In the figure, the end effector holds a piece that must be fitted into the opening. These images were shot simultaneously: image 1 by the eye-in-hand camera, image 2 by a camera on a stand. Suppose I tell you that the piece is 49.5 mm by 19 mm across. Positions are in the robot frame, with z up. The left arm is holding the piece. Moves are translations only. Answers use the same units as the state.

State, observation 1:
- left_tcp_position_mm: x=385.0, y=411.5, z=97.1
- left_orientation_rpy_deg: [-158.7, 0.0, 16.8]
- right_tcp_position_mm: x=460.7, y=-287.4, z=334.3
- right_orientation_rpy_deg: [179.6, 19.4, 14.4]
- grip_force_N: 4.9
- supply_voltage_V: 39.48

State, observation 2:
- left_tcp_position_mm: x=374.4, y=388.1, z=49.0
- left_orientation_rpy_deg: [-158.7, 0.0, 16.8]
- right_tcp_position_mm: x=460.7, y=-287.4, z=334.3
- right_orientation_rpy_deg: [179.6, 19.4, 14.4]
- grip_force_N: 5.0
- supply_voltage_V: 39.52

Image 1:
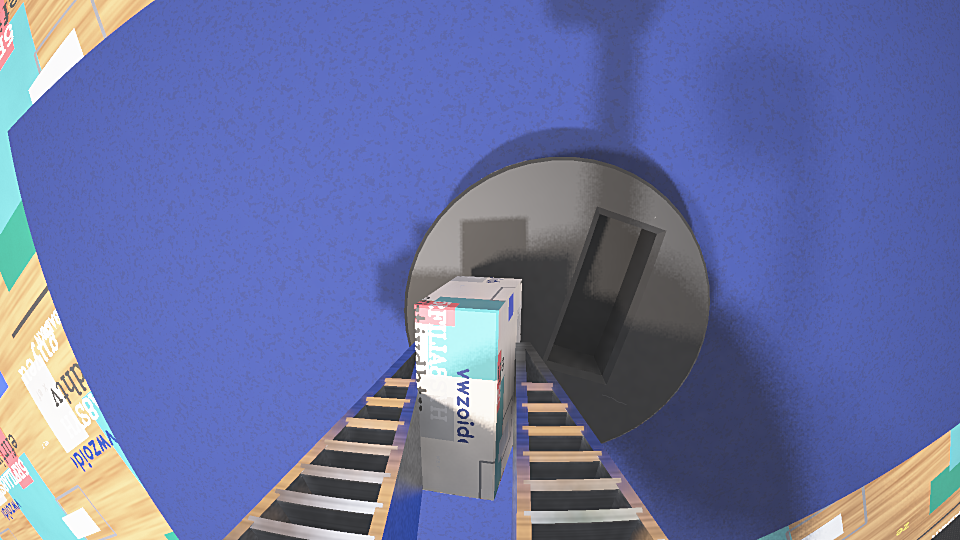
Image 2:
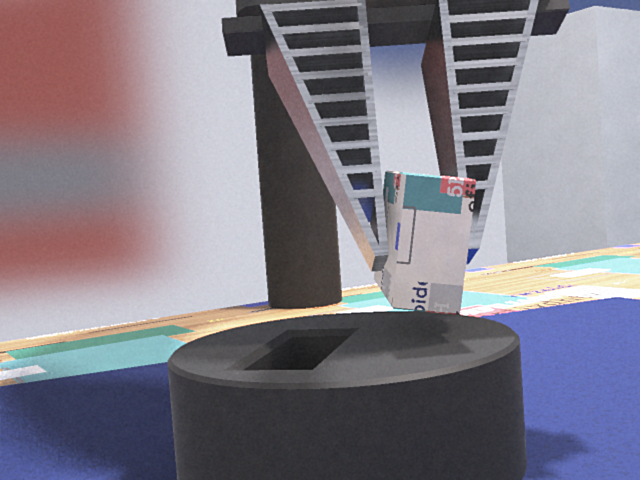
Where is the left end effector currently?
x=374.4, y=388.1, z=49.0
